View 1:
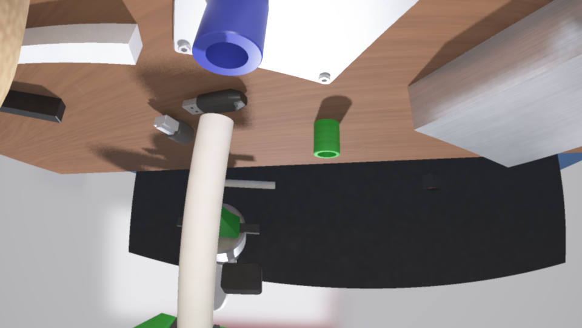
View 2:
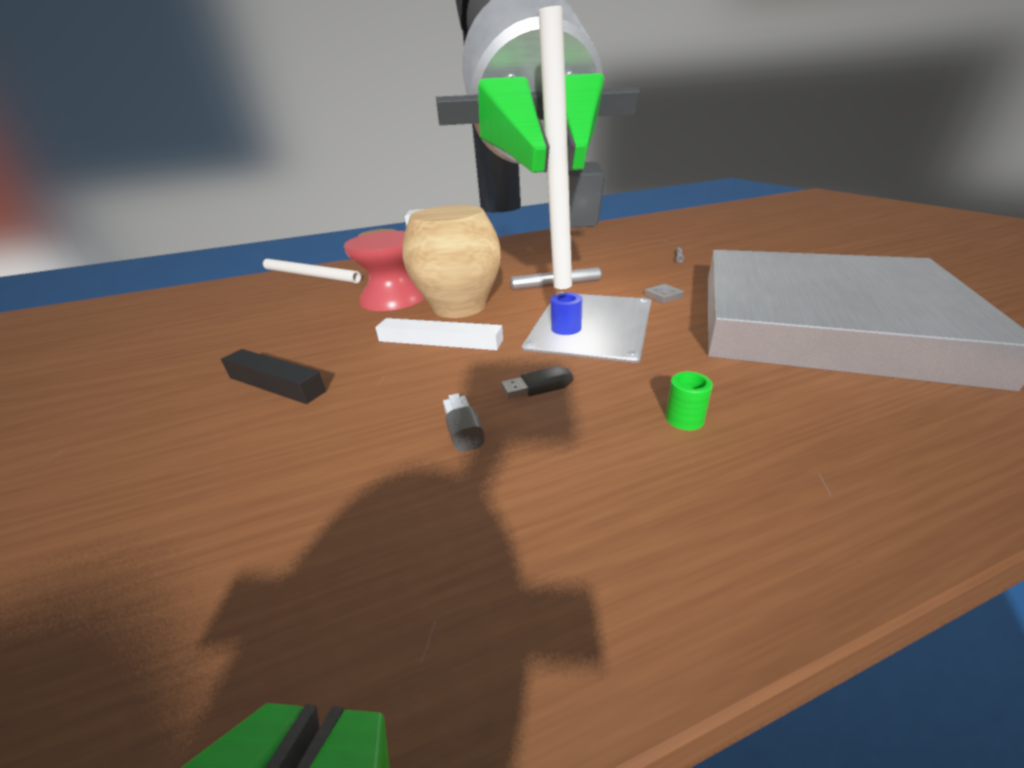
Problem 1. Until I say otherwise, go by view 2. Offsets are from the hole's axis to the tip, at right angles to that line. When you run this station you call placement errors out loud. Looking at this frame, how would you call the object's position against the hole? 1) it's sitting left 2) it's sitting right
1

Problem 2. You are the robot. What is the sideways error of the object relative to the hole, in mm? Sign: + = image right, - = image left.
-2 mm

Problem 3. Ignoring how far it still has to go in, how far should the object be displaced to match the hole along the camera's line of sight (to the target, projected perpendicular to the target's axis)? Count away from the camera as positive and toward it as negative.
+15 mm

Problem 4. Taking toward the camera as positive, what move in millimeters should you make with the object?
-15 mm

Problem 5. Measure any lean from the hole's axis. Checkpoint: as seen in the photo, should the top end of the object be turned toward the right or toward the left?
right
